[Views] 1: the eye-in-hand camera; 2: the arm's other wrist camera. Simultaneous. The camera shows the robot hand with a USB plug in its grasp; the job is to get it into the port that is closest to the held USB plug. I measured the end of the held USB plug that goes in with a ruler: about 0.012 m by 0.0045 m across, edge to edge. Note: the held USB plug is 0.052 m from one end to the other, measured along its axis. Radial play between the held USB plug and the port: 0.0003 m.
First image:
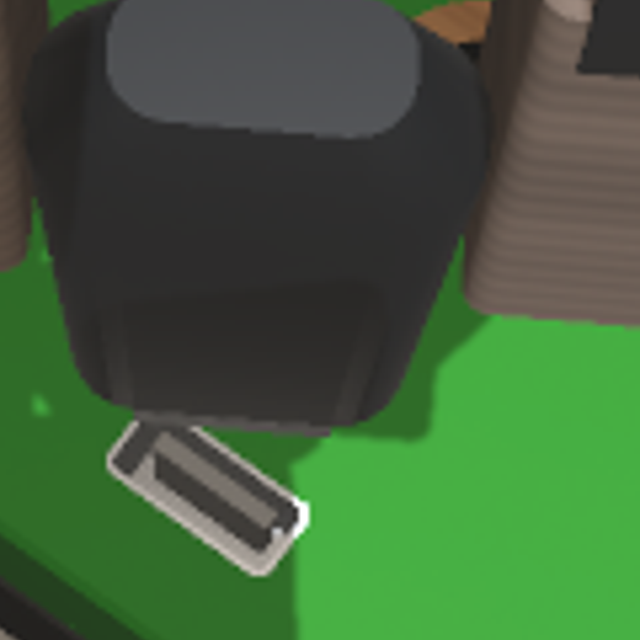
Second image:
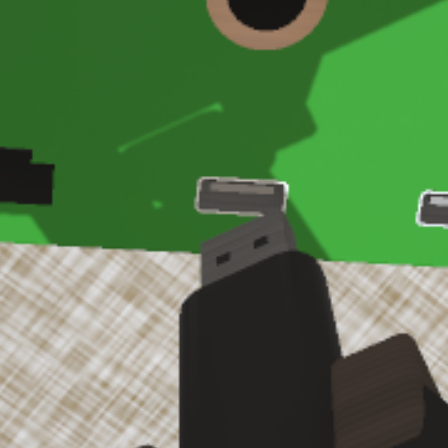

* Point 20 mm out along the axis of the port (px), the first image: [209, 422]
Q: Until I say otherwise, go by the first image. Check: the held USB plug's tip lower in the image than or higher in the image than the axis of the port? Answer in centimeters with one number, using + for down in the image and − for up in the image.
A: -0.29
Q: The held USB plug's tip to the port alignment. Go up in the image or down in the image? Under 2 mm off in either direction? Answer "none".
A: Down
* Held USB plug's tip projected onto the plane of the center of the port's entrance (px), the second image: [241, 177]
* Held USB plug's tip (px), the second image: [247, 237]
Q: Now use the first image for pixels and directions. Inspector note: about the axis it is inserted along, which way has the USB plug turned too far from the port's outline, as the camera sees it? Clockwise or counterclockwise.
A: counterclockwise
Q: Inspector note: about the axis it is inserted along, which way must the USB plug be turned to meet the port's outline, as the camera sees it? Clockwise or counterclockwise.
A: clockwise
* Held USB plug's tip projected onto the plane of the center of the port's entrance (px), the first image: [230, 446]
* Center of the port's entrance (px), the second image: [241, 196]
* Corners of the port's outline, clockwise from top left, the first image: [154, 403], [306, 512], [260, 574], [108, 463]
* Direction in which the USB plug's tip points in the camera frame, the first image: [-0.02, 0.15, 0.99]
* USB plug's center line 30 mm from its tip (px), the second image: [264, 408]
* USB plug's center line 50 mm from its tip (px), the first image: [261, 78]
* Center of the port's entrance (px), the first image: [207, 488]
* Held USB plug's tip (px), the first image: [234, 394]
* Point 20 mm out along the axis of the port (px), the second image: [250, 283]
